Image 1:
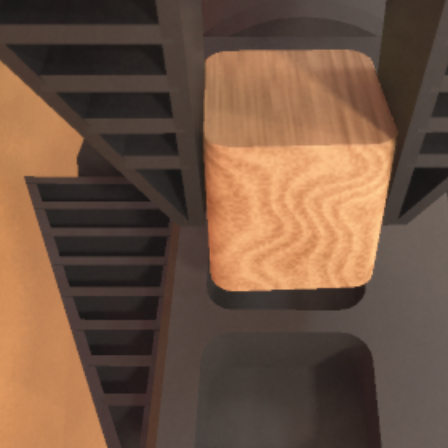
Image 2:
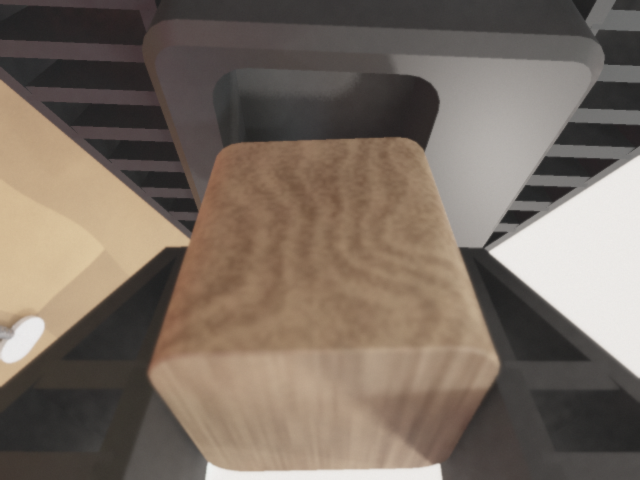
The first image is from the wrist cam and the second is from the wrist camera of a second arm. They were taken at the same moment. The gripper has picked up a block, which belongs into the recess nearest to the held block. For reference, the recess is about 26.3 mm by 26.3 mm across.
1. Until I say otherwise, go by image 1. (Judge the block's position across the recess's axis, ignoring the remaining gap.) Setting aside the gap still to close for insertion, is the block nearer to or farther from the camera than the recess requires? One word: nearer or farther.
nearer

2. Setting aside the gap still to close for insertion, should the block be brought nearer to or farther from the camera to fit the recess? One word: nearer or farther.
farther

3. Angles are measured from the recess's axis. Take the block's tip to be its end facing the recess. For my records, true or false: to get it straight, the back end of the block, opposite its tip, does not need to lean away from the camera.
True

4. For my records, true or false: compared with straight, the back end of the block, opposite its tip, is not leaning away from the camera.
False

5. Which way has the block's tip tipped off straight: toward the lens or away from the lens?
Toward the lens, by 12°.

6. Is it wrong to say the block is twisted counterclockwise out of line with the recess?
No

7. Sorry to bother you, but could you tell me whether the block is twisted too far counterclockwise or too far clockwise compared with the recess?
Counterclockwise

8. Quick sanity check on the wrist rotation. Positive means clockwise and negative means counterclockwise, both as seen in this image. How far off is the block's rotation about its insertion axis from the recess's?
-4°

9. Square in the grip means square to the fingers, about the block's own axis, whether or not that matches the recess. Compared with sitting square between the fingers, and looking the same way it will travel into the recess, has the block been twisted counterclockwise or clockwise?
counterclockwise

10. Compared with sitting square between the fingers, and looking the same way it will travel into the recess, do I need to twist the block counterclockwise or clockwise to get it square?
clockwise

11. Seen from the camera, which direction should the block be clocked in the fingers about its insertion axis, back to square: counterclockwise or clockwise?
clockwise
